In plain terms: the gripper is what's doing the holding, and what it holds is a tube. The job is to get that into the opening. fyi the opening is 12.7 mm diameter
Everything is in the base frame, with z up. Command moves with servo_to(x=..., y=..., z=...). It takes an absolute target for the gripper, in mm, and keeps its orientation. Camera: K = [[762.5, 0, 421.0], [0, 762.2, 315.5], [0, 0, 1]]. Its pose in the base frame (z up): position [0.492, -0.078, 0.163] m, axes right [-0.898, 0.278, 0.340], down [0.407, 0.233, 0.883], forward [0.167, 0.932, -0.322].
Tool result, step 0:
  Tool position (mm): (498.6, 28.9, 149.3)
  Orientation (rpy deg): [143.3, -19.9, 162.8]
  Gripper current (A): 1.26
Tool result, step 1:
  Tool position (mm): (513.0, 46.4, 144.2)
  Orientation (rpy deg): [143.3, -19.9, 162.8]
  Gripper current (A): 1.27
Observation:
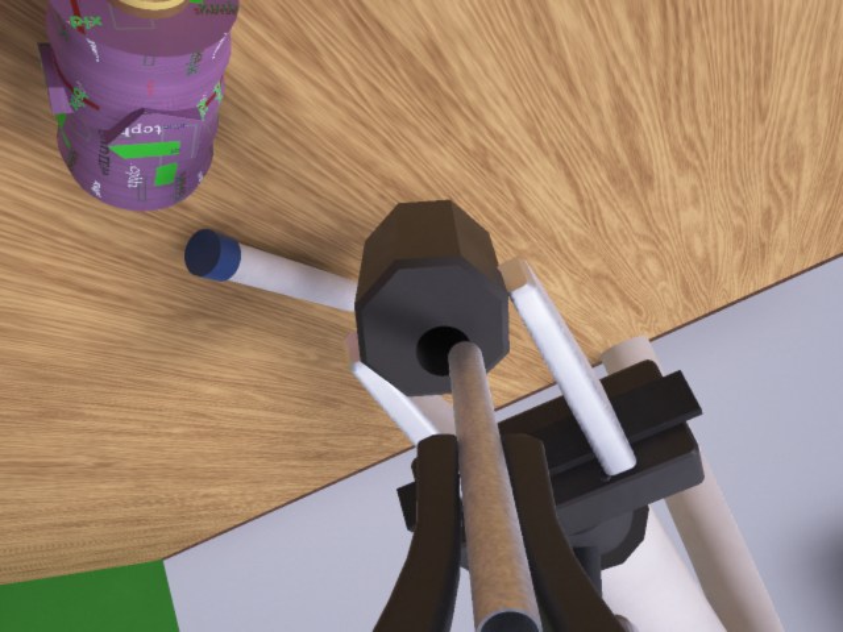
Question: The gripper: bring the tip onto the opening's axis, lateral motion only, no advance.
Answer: servo_to(x=517.7, y=46.2, z=144.0)
